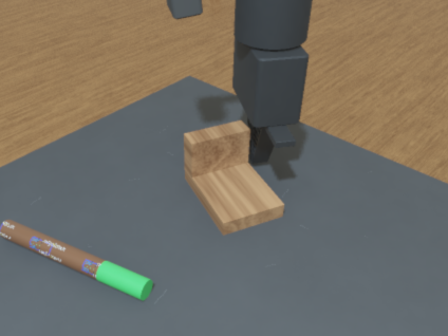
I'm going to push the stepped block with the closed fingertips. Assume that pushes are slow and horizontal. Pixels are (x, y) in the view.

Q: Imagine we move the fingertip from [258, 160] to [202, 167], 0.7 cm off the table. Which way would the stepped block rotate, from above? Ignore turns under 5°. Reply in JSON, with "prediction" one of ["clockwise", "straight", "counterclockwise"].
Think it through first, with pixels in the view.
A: In the view, it goes mostly left.
The center of mass is at [226, 175]. Projected to the push's height, it's at [225, 182].
The push's line passes above the center of mass.
Pushing left, above the center of mass, turns it counterclockwise.
Answer: {"prediction": "counterclockwise"}
